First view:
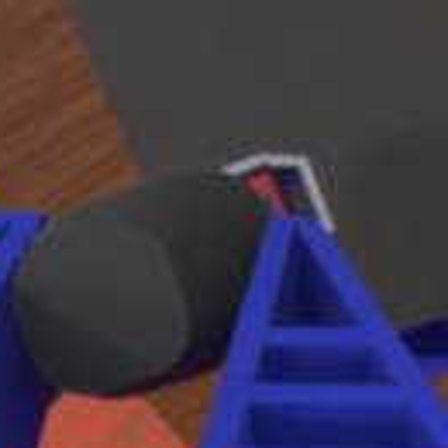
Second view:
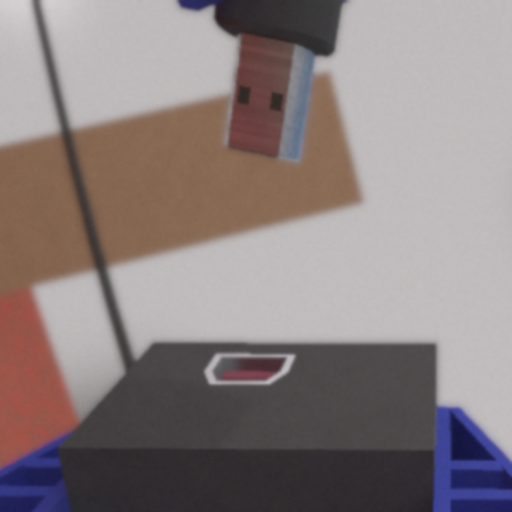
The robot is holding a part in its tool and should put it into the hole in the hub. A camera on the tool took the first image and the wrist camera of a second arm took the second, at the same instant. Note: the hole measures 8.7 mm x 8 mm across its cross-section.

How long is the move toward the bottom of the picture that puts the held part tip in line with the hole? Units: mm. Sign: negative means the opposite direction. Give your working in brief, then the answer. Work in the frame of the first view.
Leading end at (241, 244), hole at (270, 211)
Gap along the axis ≈ 25.9 mm
Pushed straight in, it lands at (253, 174)
Its miss has a component of 37.4 px toward the top of the picture
Scale that way ≈ 10.82 px/mm
Offset = 37.4 / 10.82 = 3.5 mm
=> 3.5
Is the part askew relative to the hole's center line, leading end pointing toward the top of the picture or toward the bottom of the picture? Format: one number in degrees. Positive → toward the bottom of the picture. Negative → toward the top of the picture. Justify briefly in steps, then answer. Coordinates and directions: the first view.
Leading end at (241, 244)
20 mm back along its center line: (153, 284)
If it were straight, that would be at (228, 321)
The difference has a component of 35.4 px toward the top of the picture
At about 14.96 px/mm, that's 35.4 / 14.96 = 2.4 mm
Its rear end leans asin(2.4 / 20) = 7° that way, so its leading end points toward the bottom of the picture
=> 7
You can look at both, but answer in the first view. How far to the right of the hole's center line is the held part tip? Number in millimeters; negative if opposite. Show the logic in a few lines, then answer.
Leading end at (241, 244), hole at (270, 211)
Gap along the axis ≈ 25.9 mm
Pushed straight in, it lands at (253, 174)
Its miss has a component of 15.7 px to the left
Scale that way ≈ 11.13 px/mm
Offset = 15.7 / 11.13 = 1.4 mm
=> -1.4
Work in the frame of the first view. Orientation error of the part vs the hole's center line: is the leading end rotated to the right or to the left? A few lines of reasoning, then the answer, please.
Leading end at (241, 244)
20 mm back along its center line: (153, 284)
If it were straight, that would be at (228, 321)
The difference has a component of 74.9 px to the left
At about 15.7 px/mm, that's 74.9 / 15.7 = 4.8 mm
Its rear end leans asin(4.8 / 20) = 14° that way, so its leading end points to the right
=> Right
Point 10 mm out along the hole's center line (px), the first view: (267, 238)
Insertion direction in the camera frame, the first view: [-0.07, -0.26, 0.96]
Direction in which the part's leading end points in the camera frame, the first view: [0.17, -0.14, 0.98]
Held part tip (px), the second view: (259, 154)
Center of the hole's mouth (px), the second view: (247, 369)
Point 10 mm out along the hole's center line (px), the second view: (240, 291)
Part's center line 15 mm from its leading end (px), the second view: (279, 12)
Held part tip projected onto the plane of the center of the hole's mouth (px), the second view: (277, 368)
